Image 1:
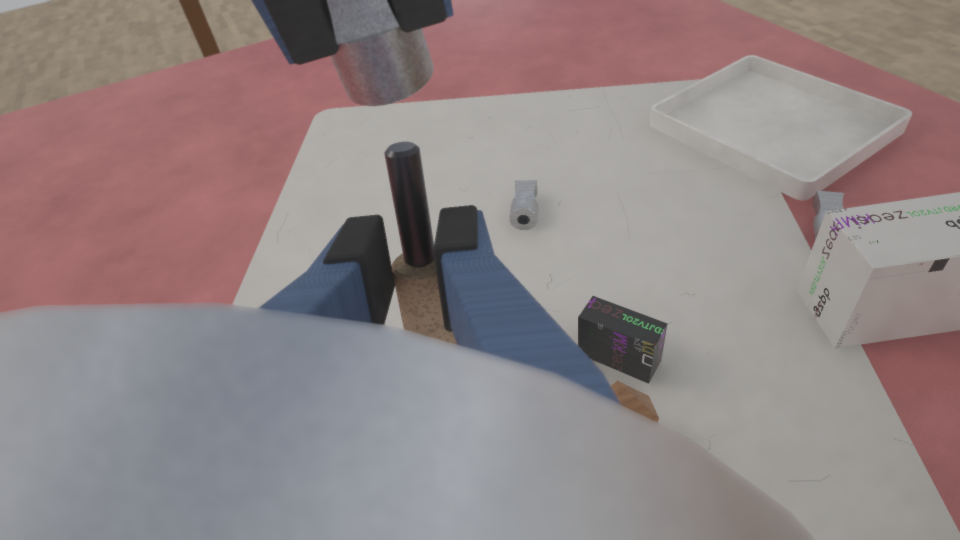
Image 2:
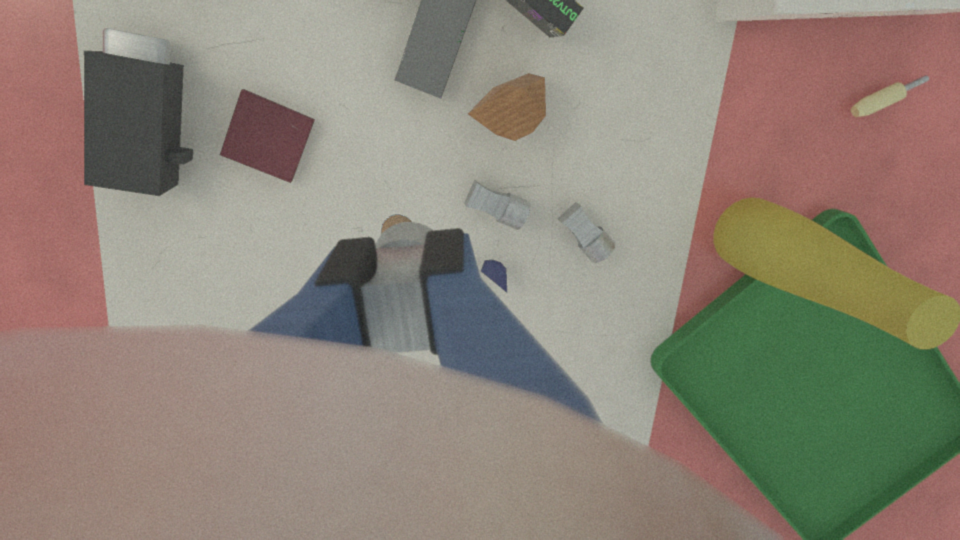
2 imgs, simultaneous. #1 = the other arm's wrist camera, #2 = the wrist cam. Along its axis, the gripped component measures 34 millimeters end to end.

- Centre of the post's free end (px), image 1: (401, 146)
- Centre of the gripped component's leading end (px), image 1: (390, 80)
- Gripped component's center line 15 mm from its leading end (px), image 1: (363, 7)
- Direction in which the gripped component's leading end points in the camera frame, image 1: [0.22, 0.65, 0.73]
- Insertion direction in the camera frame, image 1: [0.09, 0.84, 0.54]
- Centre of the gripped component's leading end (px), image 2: (410, 256)
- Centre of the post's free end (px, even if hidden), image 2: (408, 255)
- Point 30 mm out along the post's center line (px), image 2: (415, 270)
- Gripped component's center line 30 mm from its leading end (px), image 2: (398, 310)
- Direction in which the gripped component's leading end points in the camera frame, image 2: [-0.02, -0.38, 0.92]
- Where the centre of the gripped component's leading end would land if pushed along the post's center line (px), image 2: (408, 250)
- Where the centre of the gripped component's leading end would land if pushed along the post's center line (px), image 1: (401, 144)
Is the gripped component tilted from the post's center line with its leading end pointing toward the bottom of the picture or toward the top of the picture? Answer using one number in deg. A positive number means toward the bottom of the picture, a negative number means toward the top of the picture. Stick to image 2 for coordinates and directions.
-15
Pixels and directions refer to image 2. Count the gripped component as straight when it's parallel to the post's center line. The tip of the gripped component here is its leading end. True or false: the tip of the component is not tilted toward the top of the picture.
False
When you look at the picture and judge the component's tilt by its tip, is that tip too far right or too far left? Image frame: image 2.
The tip is too far right.
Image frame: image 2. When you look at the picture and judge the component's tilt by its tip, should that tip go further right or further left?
The tip should go further left.
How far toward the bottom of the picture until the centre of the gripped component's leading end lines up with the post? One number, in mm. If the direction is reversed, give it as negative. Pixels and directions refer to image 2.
1.2
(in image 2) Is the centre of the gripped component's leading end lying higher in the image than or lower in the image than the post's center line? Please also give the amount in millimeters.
Higher, 1.2 mm
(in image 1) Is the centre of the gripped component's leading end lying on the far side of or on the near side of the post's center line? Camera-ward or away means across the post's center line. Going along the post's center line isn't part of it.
Far side
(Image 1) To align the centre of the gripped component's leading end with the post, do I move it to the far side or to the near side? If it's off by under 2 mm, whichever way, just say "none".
none
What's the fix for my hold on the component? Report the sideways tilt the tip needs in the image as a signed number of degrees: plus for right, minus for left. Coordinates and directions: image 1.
-10°
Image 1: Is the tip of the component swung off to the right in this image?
Yes.
